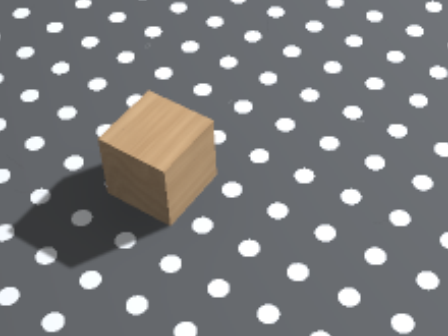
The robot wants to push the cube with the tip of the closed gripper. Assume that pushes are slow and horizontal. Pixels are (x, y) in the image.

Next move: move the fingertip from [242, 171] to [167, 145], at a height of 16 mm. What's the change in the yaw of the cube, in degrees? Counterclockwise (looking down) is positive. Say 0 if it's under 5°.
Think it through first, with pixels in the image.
In the image, it goes mostly left.
The center of mass is at [159, 157]. Projected to the push's height, it's at [160, 162].
The push's line passes above the center of mass.
Pushing left, above the center of mass, turns it counterclockwise.
Answer: 47
